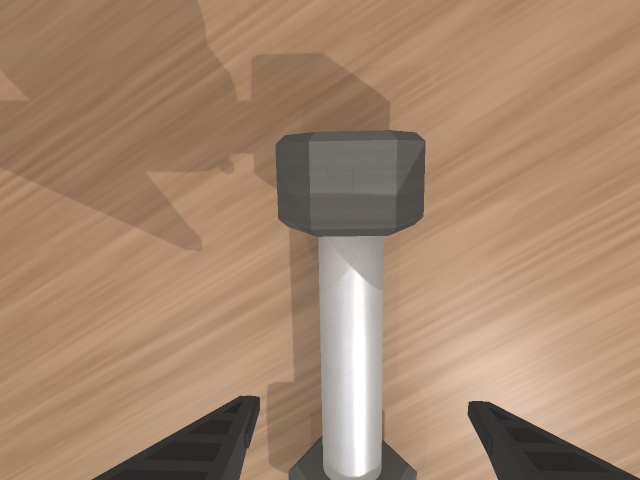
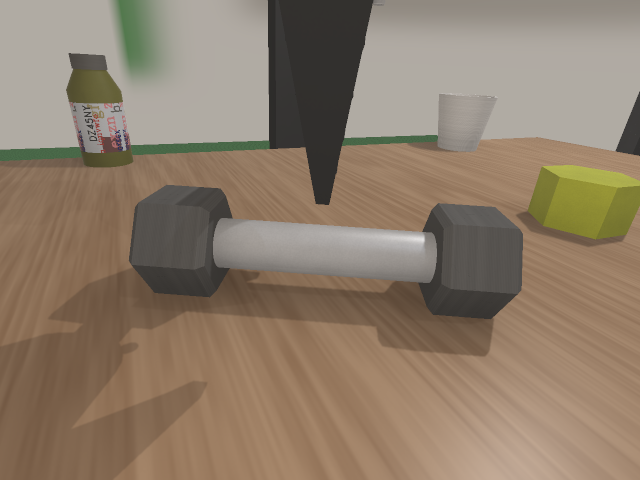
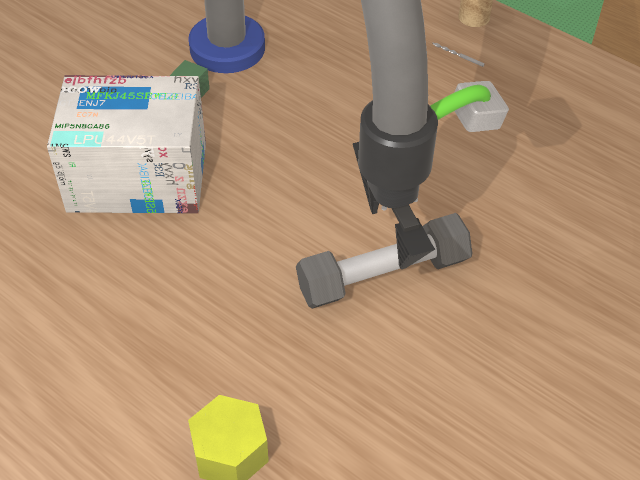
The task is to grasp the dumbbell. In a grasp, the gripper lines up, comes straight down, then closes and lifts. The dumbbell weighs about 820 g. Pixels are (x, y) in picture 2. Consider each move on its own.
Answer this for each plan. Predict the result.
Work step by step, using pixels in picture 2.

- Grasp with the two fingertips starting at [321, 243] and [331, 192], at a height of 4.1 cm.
Way in: clear.
Between the pads: nothing. They close 0.6 cm short of it.
Answer: The fingers miss it, and close on air.

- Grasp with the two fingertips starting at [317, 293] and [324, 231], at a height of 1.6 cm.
Way in: clear.
The fingers overlap it by 1.9 cm from their tips.
Width at the pads: 2.3 cm
Once gripped, the pads press on it head-on.
Weight: about 820 g
Center of mass: [324, 250], 0.2 cm horizontally from the middle of where it's gripped
The pads can hold that.
Answer: It's held firmly, and lifts cleanly.

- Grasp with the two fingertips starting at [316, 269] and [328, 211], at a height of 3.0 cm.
Way in: clear.
The fingers overlap it by 0.5 cm from their tips.
They meet a corner or a slope.
That's too steep for friction to hold.
Answer: It slips out of the fingers as they lift.

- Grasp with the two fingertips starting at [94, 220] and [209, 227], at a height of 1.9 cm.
Way in: a finger hits the dumbbell at [208, 213].
Answer: A finger hits the dumbbell on the way in.

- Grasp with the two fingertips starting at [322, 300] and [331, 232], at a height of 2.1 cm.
Way in: clear.
The fingers overlap it by 1.4 cm from their tips.
Width at the pads: 2.3 cm
Once gripped, the pads press on it head-on.
Weight: about 820 g
Center of mass: [324, 250], 0.2 cm horizontally from the middle of where it's gripped
The pads can hold that.
Answer: It's held firmly, and lifts cleanly.
